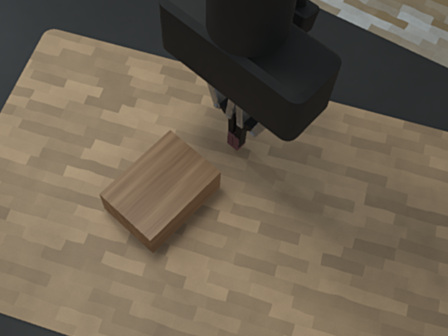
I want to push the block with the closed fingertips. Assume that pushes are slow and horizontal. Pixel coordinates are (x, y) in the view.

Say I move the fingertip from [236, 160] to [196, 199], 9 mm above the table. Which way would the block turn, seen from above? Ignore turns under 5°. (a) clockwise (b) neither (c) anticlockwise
a
